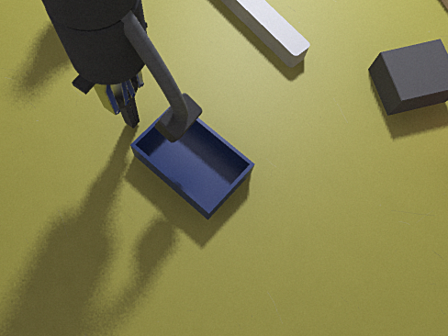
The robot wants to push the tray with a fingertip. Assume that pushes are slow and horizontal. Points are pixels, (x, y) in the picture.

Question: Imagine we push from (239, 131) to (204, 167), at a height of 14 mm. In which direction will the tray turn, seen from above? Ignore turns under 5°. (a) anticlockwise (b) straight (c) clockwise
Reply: c
